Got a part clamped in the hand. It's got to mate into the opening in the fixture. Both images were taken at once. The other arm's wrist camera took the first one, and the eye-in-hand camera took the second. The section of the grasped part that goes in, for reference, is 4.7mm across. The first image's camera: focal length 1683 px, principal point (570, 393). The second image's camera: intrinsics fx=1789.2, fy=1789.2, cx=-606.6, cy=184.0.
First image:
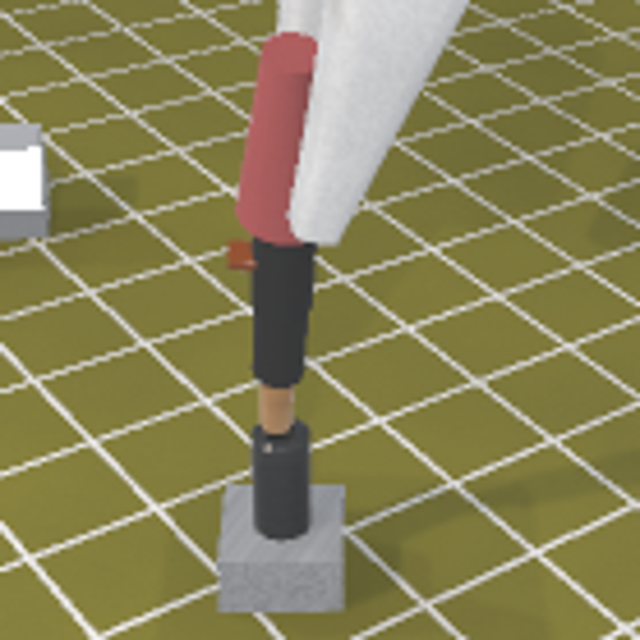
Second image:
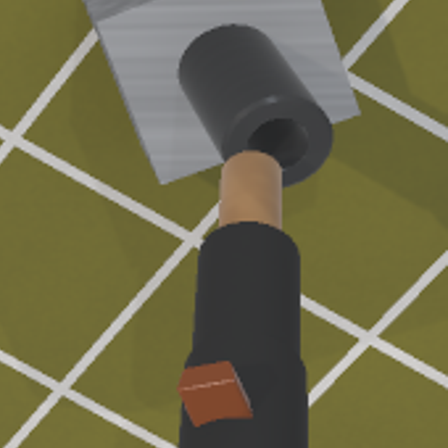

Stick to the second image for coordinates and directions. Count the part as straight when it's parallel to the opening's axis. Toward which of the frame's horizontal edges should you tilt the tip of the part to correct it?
Toward the bottom edge
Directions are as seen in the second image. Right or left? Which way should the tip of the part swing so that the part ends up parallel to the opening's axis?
Left
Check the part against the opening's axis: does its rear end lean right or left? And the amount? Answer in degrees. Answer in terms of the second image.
Left, 12°
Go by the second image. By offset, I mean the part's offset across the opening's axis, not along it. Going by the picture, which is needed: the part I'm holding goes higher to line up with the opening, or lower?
higher
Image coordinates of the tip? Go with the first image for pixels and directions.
(276, 421)
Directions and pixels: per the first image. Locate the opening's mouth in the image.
(281, 431)
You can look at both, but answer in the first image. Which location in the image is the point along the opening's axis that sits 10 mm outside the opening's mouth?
(279, 376)
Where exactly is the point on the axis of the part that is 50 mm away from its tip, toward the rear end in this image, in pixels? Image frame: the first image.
(287, 174)
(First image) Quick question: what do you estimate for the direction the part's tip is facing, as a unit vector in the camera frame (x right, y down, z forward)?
[-0.16, 0.63, 0.76]
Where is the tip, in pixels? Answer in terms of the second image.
(251, 173)
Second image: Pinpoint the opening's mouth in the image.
(278, 144)
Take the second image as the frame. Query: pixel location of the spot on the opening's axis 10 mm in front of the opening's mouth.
(312, 195)
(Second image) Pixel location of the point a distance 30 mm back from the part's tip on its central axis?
(243, 405)
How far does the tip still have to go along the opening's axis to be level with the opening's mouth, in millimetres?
4.1 mm
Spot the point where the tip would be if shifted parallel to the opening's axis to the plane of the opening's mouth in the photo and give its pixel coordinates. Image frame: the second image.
(239, 152)
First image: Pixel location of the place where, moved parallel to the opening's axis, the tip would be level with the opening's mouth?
(276, 444)
